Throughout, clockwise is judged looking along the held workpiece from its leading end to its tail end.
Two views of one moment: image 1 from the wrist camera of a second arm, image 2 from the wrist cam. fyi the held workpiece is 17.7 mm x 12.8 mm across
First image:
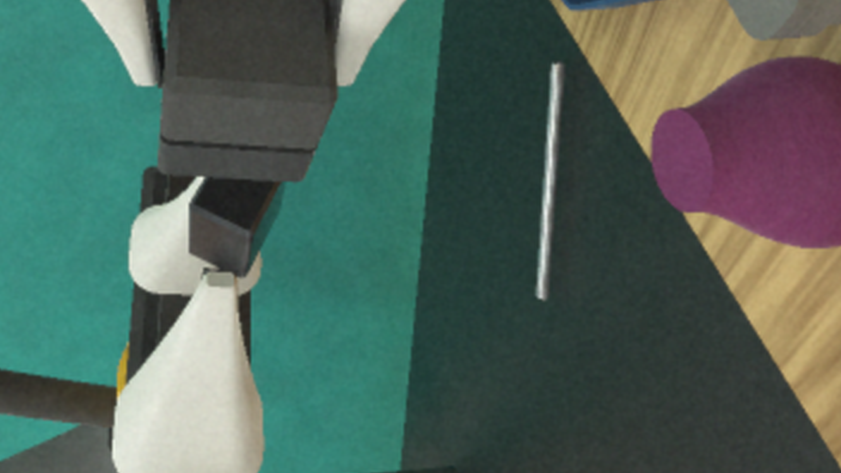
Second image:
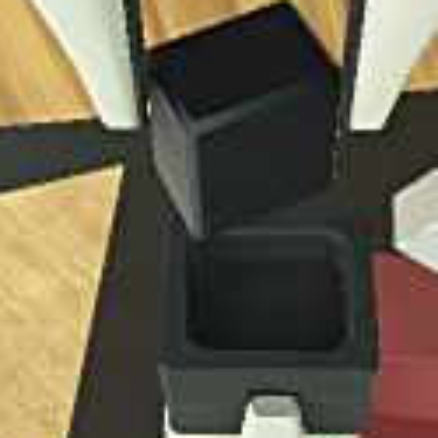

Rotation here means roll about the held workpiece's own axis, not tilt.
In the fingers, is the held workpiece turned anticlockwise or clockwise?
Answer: Clockwise

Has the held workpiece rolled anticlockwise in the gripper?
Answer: No

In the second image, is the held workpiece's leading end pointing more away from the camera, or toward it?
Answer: Away
